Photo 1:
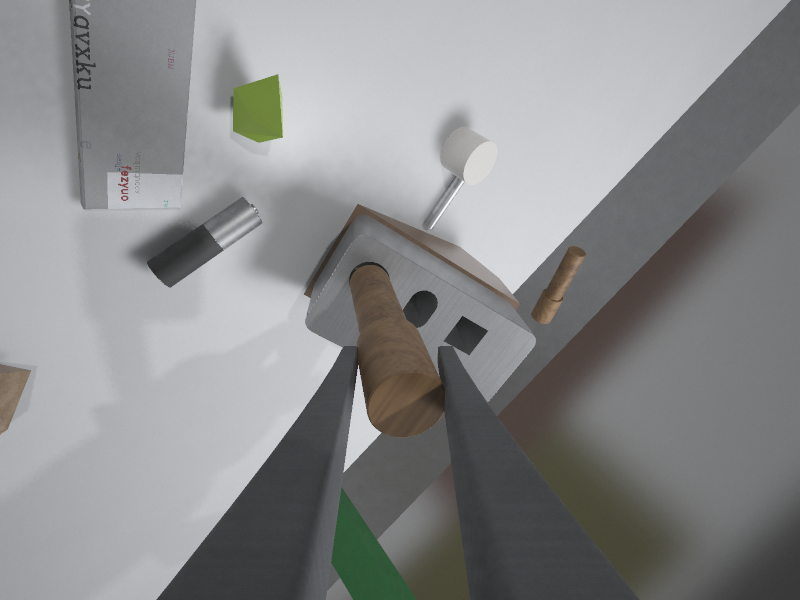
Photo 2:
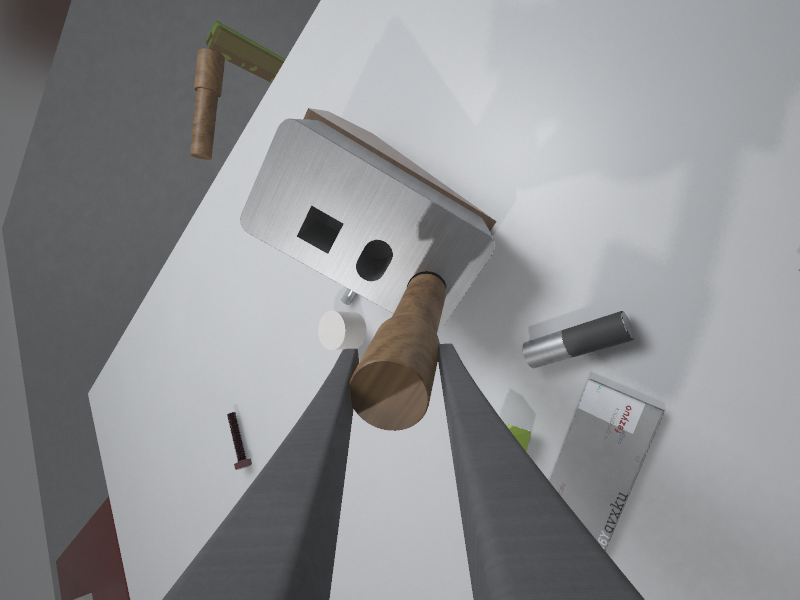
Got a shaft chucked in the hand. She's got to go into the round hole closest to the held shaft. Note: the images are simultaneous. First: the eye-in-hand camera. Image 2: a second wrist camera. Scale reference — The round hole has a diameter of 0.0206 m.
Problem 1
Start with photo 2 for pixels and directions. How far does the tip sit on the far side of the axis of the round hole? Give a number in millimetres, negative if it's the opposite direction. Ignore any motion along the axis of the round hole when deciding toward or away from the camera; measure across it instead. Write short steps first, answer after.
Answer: Photo 2: tip at (426, 292), round hole at (426, 290)
Photo 1: tip at (369, 282), round hole at (369, 281)
Let g be the gap along the axis, d the offset away from photo 2's camera, and s the offset to the right in photo 2
s ≈ 0.0 mm
In photo 2 it looks 0.8 mm out along the axis: 0.33 g + 0.94 d = 0.8
In photo 1 it looks 0.8 mm out along the axis: 0.35 g - 0.93 d - 0.12 s = 0.8
Solving: g = 2.4 mm, d = 0.0 mm
=> 0.0
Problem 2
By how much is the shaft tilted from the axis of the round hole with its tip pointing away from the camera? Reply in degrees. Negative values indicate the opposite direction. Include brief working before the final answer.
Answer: Tip at (426, 292)
50 mm back along its center line: (412, 331)
If it were straight, that would be at (423, 334)
The difference has a component of 1.9 px closer to the camera
At about 2.28 px/mm, that's 1.9 / 2.28 = 0.8 mm
Its tail end leans asin(0.8 / 50) = 1° that way, so its tip points farther from the camera
=> 1
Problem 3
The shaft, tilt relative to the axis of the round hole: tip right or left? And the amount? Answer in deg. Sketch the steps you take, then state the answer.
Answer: Tip at (426, 292)
50 mm back along its center line: (412, 331)
If it were straight, that would be at (423, 334)
The difference has a component of 12.0 px left
At about 2.51 px/mm, that's 12.0 / 2.51 = 4.8 mm
Its tail end leans asin(4.8 / 50) = 6° that way, so its tip points right
=> 6° right
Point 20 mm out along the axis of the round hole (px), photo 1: (370, 296)
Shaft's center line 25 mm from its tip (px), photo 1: (376, 303)
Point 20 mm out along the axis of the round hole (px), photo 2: (425, 305)
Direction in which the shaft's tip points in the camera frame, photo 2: [0.17, -0.35, 0.92]
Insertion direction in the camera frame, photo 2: [0.08, -0.37, 0.92]
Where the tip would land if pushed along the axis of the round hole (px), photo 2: (426, 290)
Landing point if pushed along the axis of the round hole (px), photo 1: (369, 281)
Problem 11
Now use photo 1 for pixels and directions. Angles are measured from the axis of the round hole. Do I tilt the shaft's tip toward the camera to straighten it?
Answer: No.
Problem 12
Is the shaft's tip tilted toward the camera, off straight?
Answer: Yes.
